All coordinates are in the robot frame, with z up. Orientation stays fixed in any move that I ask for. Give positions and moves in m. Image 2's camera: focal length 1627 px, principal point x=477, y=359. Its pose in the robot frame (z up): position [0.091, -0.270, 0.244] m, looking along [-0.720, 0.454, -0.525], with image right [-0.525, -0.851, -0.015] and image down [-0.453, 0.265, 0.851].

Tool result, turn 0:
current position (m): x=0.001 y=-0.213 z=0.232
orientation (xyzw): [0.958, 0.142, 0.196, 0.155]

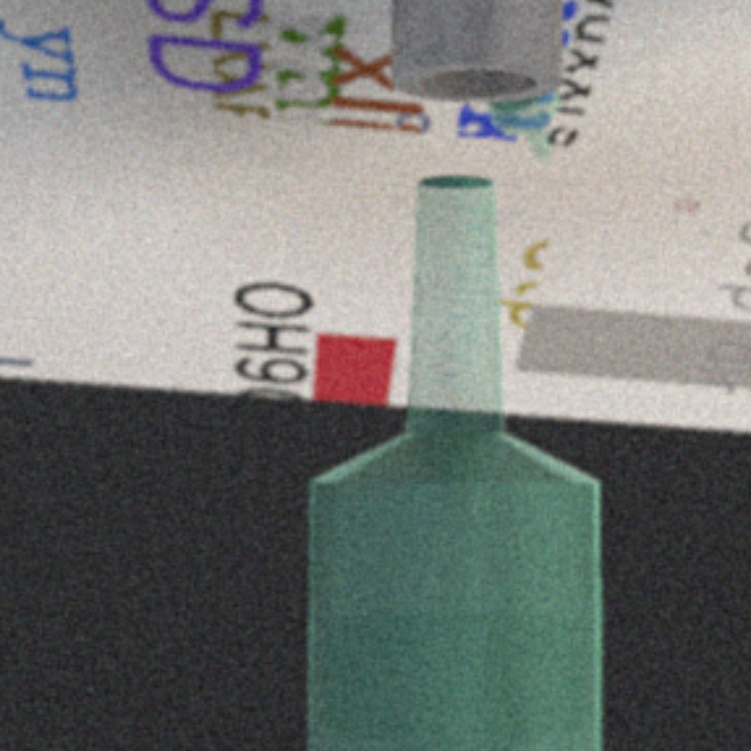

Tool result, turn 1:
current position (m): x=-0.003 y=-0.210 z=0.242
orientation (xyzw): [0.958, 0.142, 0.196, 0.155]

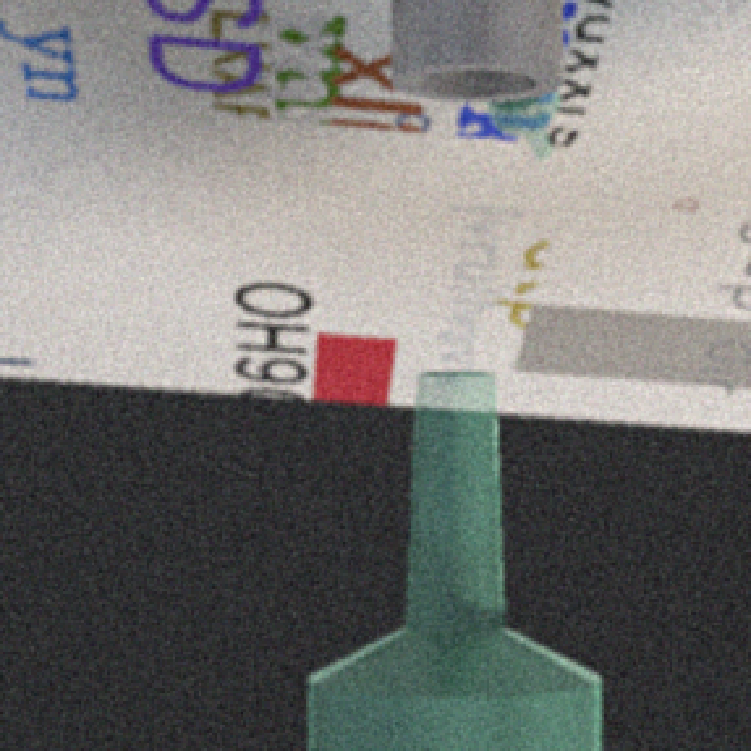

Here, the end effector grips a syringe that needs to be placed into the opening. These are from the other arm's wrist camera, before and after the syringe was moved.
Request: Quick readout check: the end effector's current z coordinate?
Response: 0.242
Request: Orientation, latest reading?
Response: [0.958, 0.142, 0.196, 0.155]
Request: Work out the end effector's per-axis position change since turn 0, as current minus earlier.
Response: x=-0.004 y=0.003 z=0.010
